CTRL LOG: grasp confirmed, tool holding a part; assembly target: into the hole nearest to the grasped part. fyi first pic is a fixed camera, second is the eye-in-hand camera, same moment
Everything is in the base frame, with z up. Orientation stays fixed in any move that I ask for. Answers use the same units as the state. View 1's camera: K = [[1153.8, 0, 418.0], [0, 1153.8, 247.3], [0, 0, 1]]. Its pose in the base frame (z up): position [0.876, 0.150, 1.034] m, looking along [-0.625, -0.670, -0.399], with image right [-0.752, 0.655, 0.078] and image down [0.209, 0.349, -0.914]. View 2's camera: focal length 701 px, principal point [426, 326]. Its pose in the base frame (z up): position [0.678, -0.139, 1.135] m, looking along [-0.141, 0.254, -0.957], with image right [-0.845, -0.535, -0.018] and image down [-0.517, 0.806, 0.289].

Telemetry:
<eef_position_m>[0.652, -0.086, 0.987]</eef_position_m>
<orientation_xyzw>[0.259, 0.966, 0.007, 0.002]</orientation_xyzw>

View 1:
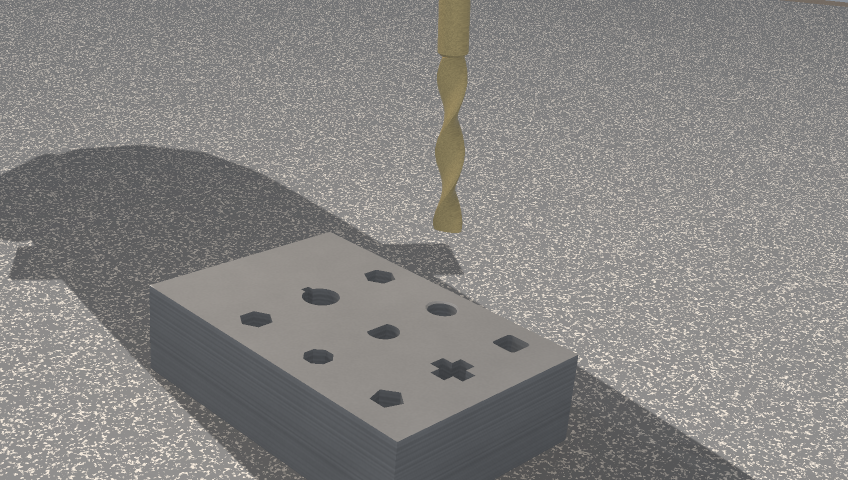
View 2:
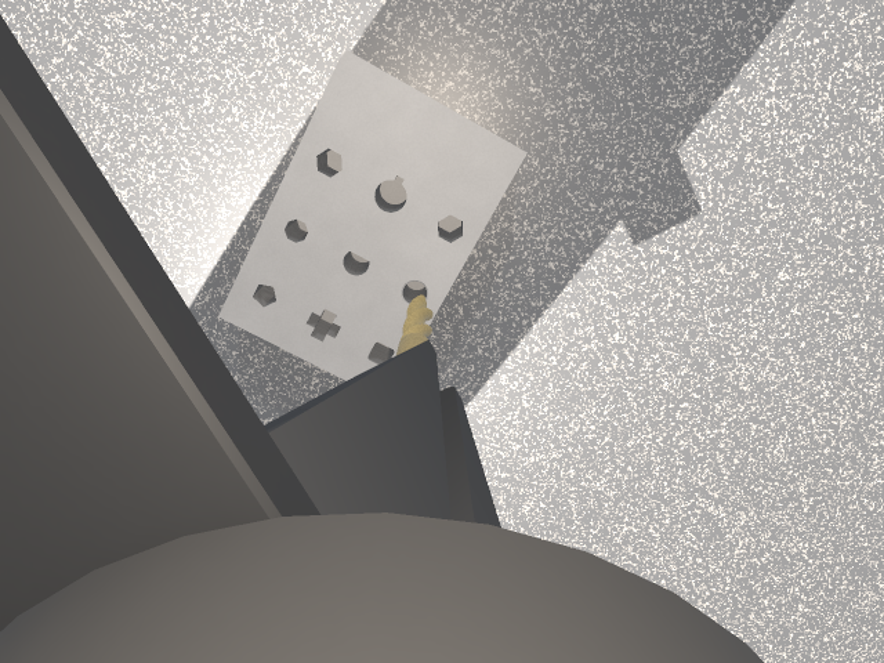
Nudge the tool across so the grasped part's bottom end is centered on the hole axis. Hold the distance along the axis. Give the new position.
[0.654, -0.083, 0.987]
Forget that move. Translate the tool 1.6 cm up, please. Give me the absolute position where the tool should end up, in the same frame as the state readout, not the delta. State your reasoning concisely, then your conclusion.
Now at [0.652, -0.086, 0.987]
Move by [0.000, 0.000, 0.016]
x: 0.652 + 0.000 = 0.652
y: -0.086 + 0.000 = -0.086
z: 0.987 + 0.016 = 1.003
=> [0.652, -0.086, 1.003]
